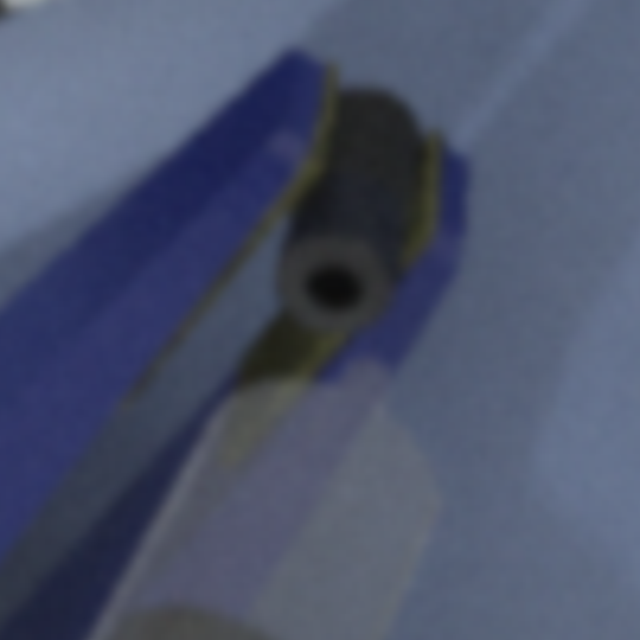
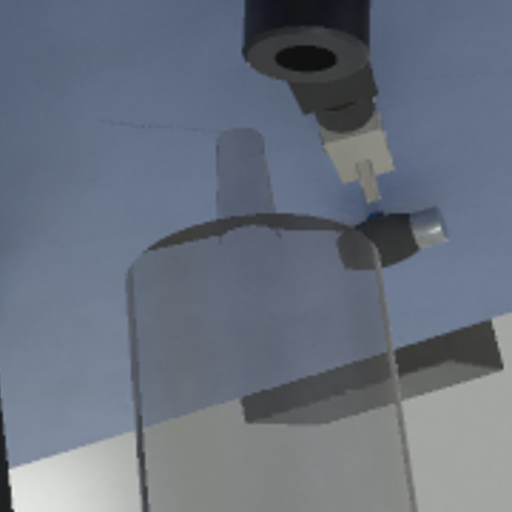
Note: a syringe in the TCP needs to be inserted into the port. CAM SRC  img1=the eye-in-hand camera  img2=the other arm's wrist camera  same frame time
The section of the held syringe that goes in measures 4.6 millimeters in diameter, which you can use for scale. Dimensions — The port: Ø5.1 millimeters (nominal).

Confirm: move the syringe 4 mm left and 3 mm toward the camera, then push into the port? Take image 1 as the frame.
No. Tilt the syringe's back end 11° right and 5° toward the camera, pivoting on its tip. Then make that move, and push it straight in.
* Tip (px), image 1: [371, 374]
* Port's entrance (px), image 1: [334, 288]
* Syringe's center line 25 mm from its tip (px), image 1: [263, 592]
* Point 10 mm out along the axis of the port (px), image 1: [318, 363]
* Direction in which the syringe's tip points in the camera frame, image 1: [0.29, -0.62, 0.73]
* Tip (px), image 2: [239, 140]
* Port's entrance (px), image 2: [305, 59]
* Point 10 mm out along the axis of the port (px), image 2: [302, 175]
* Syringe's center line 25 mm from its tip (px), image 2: [271, 442]
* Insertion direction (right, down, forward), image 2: [0.00, -0.97, 0.25]
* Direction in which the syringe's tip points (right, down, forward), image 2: [-0.14, -0.91, 0.40]
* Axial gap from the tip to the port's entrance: 7 mm
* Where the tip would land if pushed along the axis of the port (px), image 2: [243, 57]
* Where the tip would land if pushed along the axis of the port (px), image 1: [380, 321]
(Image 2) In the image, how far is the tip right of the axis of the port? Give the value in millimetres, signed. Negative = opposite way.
-5
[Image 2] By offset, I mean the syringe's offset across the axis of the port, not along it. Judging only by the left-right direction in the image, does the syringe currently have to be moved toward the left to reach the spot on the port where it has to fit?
No
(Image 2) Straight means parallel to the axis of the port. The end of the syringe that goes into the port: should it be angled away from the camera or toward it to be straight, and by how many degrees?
Toward the camera, 10°
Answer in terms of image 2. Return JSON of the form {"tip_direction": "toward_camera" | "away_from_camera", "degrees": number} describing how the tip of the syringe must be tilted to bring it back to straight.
{"tip_direction": "toward_camera", "degrees": 10}
